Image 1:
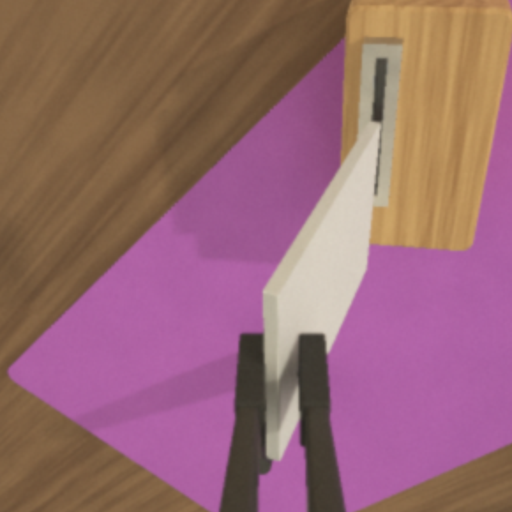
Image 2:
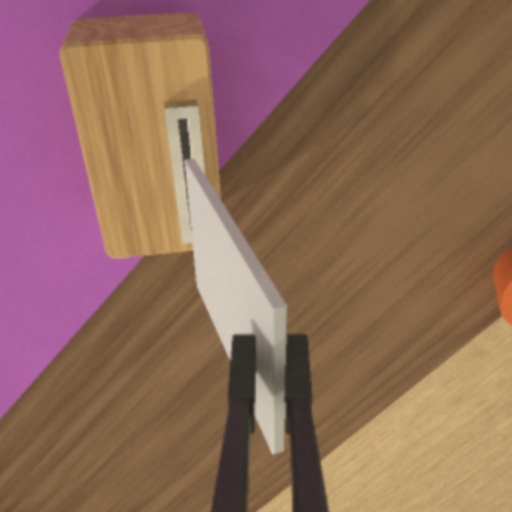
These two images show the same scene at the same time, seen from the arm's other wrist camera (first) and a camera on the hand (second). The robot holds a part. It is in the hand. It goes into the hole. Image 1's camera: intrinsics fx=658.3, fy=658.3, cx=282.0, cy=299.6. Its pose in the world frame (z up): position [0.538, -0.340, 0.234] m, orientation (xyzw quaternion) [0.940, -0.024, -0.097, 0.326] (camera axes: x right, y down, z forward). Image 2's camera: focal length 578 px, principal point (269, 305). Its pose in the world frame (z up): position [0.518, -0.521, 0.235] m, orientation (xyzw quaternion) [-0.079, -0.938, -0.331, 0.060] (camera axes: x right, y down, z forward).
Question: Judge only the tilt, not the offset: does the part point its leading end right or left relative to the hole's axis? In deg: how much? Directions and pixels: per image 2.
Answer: Left, 11°
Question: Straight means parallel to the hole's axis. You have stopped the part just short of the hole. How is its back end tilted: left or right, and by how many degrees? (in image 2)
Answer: Right, 11°
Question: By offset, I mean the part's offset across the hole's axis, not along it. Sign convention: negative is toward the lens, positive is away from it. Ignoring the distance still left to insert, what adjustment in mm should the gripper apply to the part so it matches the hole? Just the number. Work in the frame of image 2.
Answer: 3
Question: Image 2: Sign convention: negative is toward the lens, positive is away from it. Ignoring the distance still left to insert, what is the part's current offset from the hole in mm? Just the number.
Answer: -3
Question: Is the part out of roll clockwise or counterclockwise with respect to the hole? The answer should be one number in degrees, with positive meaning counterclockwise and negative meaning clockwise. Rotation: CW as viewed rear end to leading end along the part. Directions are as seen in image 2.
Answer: -1
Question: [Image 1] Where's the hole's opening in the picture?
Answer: (376, 131)
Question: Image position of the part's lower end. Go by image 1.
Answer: (367, 200)
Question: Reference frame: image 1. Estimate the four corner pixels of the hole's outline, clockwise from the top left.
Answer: (375, 58), (387, 58), (376, 195), (366, 195)
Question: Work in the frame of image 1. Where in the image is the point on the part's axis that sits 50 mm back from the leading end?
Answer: (309, 313)
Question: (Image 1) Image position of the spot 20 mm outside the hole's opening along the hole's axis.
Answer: (372, 161)
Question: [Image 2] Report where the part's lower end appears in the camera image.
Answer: (195, 226)
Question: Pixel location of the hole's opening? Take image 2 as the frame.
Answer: (189, 180)
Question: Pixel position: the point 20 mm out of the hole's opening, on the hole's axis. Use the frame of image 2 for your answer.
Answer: (193, 206)
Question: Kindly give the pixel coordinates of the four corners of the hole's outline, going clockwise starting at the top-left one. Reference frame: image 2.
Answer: (177, 119), (187, 118), (200, 233), (191, 234)
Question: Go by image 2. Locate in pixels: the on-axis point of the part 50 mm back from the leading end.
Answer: (246, 324)
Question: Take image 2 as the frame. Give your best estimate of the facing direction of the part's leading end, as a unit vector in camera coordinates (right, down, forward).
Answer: [-0.34, -0.58, 0.74]
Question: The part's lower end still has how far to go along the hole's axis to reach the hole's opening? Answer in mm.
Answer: 38 mm
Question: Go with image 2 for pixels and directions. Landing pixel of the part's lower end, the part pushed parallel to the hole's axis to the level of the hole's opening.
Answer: (188, 173)
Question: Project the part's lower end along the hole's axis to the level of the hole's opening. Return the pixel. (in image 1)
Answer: (375, 139)
